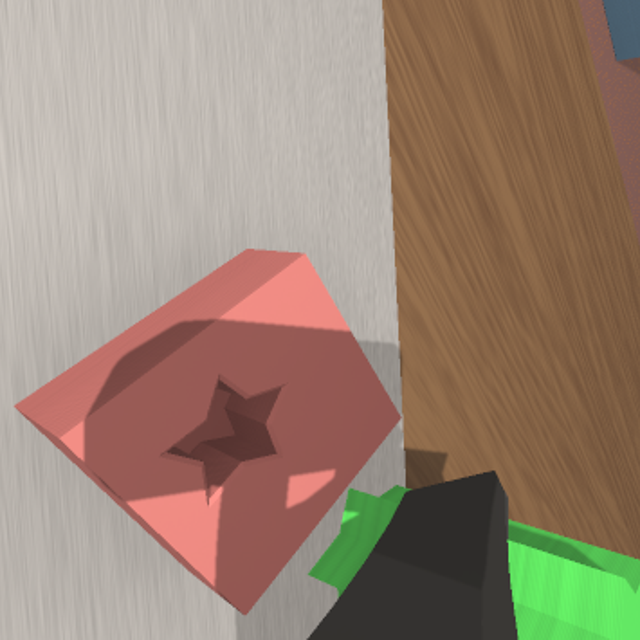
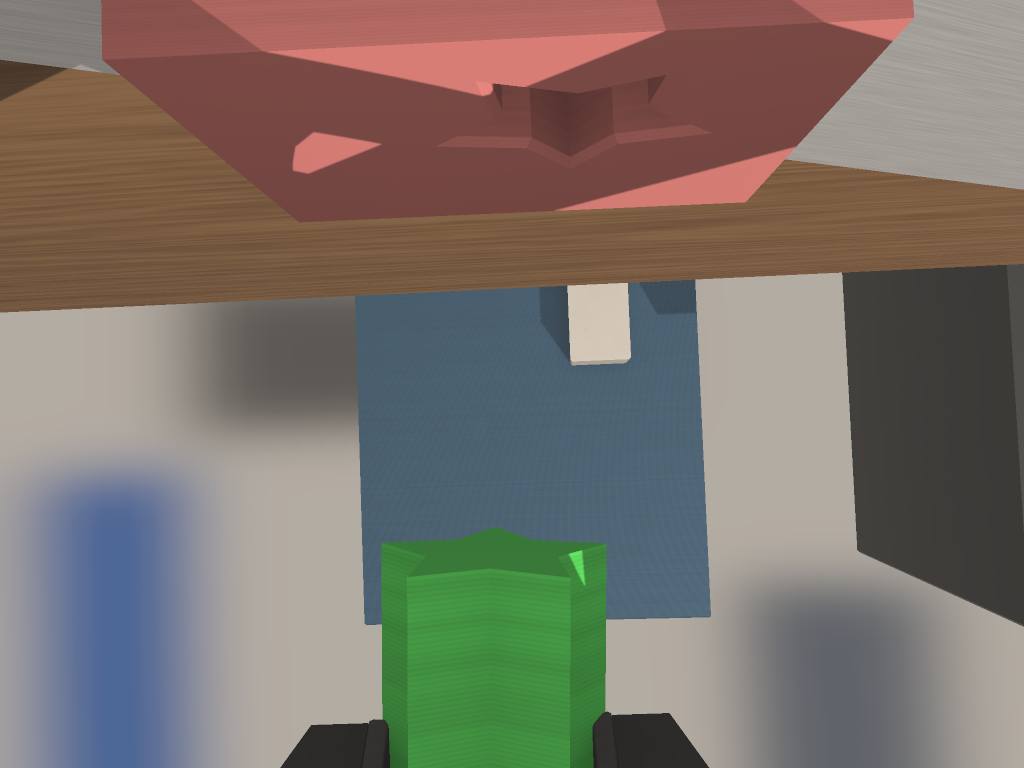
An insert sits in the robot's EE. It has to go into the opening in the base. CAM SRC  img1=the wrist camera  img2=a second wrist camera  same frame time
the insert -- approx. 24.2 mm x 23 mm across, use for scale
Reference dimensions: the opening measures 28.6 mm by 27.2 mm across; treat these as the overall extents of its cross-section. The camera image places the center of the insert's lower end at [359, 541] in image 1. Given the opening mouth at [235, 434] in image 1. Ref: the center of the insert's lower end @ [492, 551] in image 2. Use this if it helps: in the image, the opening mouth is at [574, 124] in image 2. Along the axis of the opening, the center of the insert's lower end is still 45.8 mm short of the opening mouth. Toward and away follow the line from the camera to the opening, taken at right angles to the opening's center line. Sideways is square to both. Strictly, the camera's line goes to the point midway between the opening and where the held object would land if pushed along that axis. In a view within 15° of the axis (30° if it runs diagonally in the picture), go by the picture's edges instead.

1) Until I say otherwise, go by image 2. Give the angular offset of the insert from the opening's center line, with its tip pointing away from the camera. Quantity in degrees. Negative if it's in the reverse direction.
-5

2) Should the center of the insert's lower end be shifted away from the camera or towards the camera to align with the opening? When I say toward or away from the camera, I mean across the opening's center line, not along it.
away

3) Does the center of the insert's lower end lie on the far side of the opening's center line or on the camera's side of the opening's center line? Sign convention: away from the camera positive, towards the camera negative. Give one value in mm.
-5.0

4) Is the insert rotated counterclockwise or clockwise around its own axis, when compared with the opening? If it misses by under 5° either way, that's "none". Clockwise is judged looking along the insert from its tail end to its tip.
none

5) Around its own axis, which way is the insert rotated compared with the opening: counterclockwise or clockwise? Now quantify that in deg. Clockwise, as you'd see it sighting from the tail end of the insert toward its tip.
clockwise, 1°

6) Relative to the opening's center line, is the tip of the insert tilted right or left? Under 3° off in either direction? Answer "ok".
ok

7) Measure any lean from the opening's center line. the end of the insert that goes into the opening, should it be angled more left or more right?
left
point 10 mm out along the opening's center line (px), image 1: [257, 444]
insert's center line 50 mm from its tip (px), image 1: [587, 631]
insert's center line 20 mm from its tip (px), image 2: [492, 742]
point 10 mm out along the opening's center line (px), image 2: [578, 214]
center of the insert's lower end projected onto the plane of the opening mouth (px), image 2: [476, 113]
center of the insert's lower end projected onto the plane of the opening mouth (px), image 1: [240, 478]

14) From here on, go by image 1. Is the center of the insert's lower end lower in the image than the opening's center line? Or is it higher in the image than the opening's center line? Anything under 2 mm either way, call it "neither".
lower

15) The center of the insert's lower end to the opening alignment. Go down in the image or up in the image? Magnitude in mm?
up, 7.8 mm
